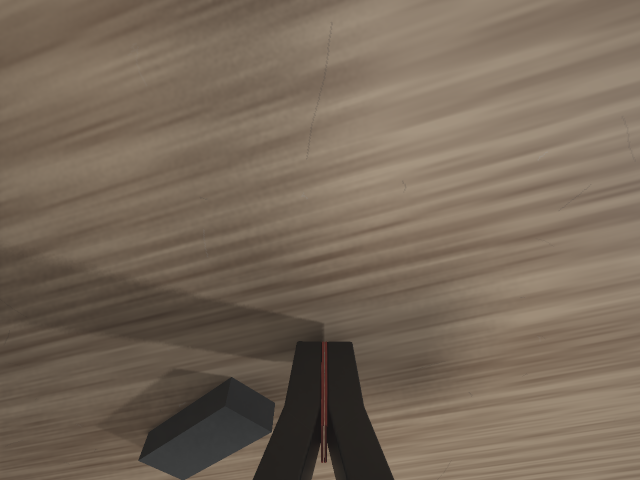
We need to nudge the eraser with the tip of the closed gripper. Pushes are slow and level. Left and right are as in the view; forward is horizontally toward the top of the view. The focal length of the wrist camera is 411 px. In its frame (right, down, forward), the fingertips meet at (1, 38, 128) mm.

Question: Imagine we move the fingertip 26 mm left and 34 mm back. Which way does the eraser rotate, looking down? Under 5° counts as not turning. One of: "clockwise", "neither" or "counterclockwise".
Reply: clockwise
